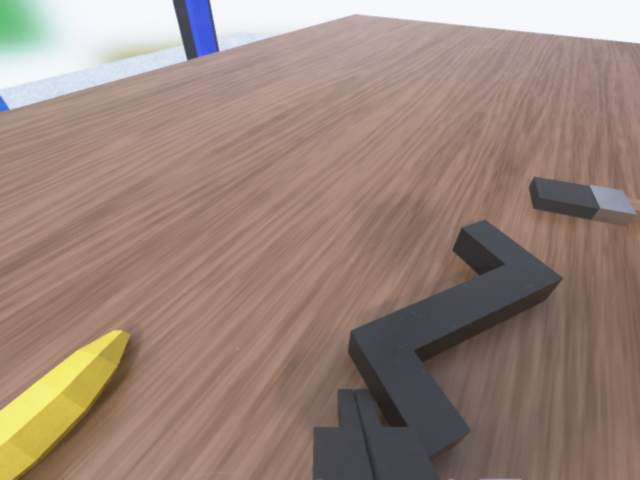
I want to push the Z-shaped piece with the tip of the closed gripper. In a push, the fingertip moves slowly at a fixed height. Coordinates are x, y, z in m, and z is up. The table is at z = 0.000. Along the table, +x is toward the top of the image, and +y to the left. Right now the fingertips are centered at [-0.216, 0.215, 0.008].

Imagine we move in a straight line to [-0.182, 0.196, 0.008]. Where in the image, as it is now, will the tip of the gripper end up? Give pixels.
[381, 337]

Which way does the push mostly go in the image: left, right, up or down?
up

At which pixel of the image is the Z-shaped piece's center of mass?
[459, 313]

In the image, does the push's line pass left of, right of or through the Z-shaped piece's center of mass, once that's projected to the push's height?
Left of it

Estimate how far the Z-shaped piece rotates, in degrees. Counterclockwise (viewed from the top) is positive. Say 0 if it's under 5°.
-9
